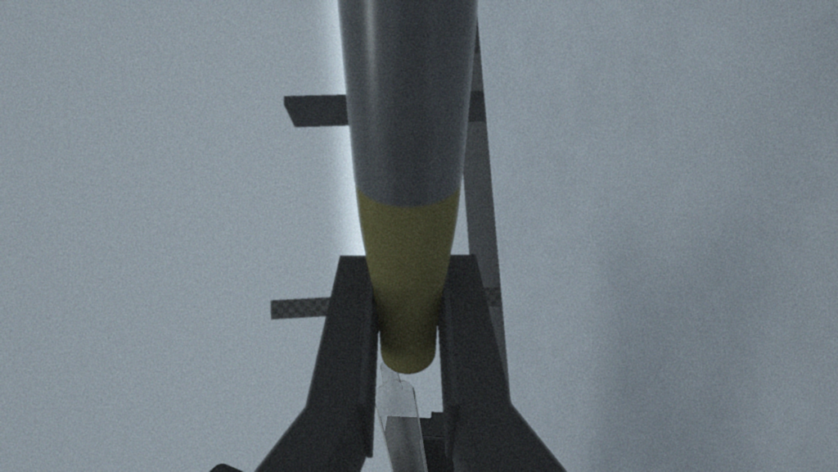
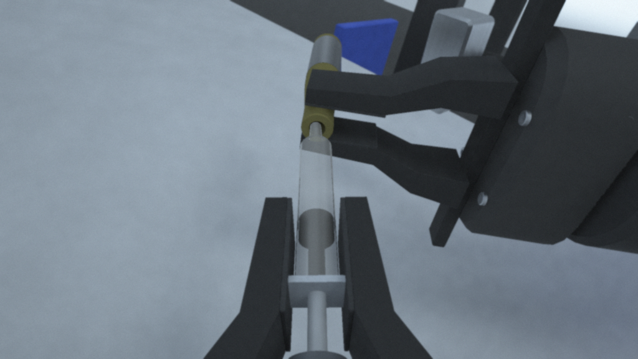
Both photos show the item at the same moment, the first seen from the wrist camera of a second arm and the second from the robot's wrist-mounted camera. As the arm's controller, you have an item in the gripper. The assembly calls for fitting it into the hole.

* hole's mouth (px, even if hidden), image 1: [408, 351]
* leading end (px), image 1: [388, 365]
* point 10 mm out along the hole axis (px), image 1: [408, 377]
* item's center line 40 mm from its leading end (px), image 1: [407, 461]
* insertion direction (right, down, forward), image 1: [0.01, -0.75, -0.67]
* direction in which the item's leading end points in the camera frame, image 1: [-0.09, -0.79, -0.60]
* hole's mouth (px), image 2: [317, 128]
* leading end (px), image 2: [315, 126]
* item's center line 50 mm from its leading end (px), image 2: [316, 253]
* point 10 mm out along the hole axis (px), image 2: [315, 143]
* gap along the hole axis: 6.3 mm
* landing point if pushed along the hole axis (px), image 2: [316, 117]
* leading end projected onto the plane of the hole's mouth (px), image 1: [387, 348]
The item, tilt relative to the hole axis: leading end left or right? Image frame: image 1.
left
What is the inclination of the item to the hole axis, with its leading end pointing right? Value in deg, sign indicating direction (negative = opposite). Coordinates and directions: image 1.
-5.8
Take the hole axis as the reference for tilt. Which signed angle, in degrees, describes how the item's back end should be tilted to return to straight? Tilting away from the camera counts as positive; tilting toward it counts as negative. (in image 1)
+5.0°
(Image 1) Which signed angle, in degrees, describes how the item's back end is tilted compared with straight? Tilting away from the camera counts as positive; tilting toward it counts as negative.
-5.0°
